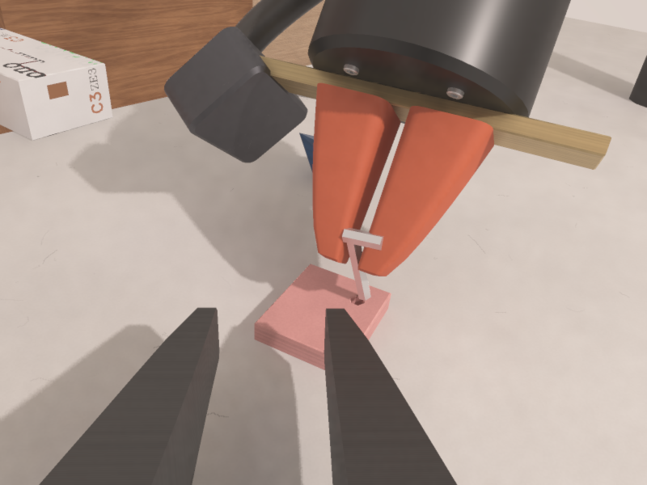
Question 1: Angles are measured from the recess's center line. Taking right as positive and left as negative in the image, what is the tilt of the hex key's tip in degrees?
14°

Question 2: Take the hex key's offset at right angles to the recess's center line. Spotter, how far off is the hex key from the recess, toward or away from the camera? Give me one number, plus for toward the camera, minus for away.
+1.0 mm

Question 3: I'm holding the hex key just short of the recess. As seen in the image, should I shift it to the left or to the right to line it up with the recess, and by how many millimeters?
To the left, 2.6 mm

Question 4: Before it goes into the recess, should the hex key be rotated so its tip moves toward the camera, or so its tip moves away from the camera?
It should be rotated so its tip moves toward the camera.

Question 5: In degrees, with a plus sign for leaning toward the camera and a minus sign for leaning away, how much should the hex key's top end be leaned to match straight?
-13°

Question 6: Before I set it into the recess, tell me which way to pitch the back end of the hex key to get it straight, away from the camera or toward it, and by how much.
Away from the camera by 13°
